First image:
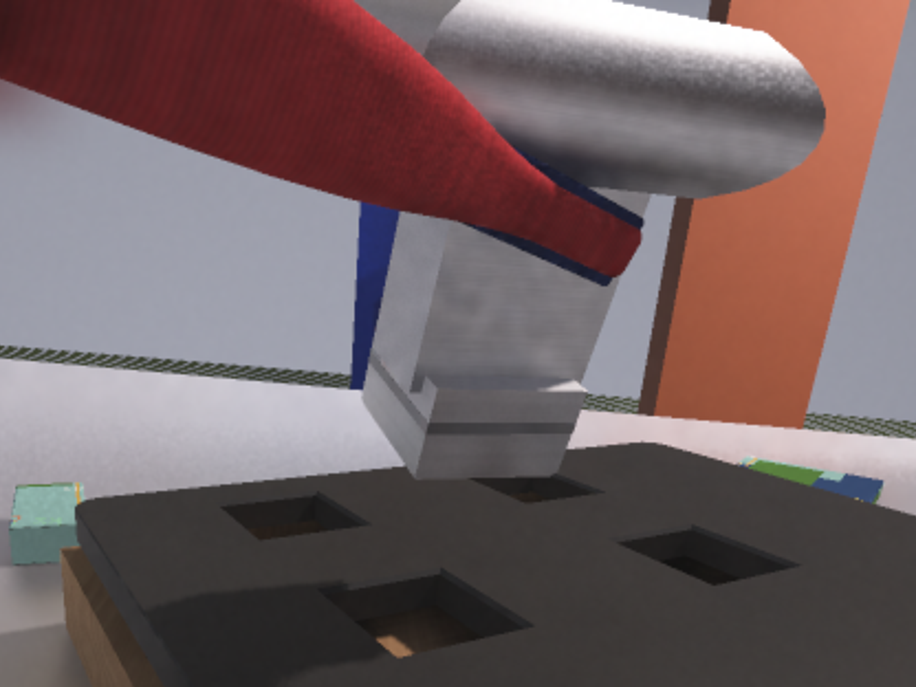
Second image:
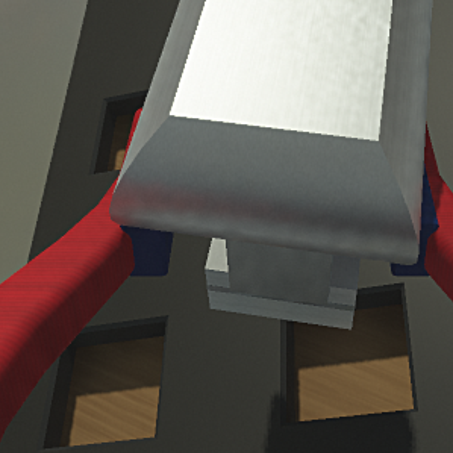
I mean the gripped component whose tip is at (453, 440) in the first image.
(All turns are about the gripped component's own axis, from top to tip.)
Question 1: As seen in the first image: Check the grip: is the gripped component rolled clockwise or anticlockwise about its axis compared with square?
Clockwise
